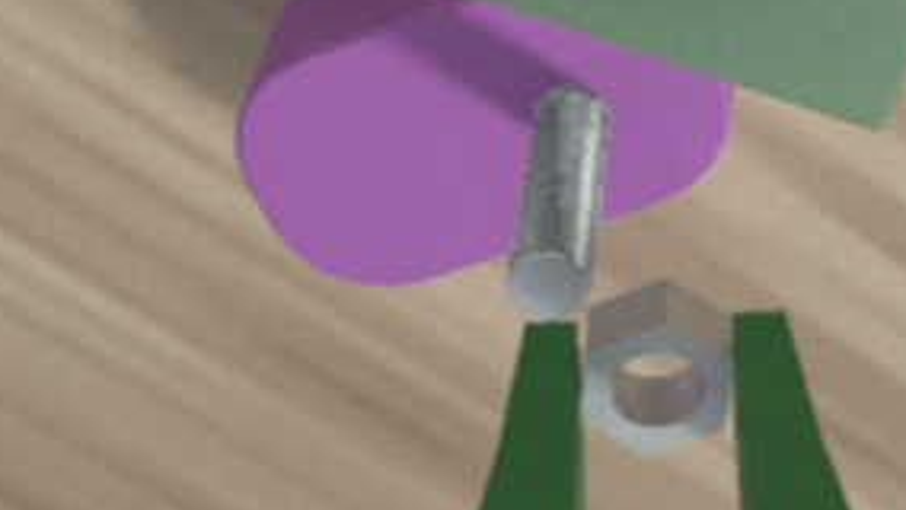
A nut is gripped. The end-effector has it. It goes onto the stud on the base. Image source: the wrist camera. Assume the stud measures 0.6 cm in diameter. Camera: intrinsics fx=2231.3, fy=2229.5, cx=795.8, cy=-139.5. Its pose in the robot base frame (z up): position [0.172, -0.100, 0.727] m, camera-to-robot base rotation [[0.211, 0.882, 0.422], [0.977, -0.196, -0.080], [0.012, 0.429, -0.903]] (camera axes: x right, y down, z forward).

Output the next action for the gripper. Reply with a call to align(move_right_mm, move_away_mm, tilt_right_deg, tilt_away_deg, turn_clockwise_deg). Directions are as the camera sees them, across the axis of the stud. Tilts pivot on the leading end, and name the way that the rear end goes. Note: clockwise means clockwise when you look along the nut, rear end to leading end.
align(-7.6, -0.3, -4, -1, 0)

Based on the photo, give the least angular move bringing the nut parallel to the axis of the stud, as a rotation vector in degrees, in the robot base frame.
[3, -2, 0]

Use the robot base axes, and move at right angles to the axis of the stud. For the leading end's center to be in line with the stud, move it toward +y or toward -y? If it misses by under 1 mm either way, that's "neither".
-y

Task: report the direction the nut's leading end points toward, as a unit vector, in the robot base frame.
[-0.04, -0.06, -1.00]

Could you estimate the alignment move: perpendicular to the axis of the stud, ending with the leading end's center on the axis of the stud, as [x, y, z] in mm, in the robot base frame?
[-2.8, -7.1, 0.0]

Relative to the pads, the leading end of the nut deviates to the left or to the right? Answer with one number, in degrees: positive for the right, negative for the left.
0

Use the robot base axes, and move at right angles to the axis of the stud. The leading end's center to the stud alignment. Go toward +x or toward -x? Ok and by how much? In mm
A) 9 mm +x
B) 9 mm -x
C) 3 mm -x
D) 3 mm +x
C

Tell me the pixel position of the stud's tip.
(548, 288)

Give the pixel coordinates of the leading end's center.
(656, 340)

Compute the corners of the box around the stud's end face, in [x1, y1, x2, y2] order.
[506, 253, 590, 322]

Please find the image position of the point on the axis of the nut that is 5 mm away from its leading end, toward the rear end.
(657, 390)

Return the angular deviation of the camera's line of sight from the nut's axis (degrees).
39

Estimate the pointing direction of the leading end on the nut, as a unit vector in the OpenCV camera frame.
[-0.08, -0.46, 0.89]

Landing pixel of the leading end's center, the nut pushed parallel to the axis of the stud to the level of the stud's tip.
(658, 302)

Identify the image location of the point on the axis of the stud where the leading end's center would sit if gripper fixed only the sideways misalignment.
(542, 326)
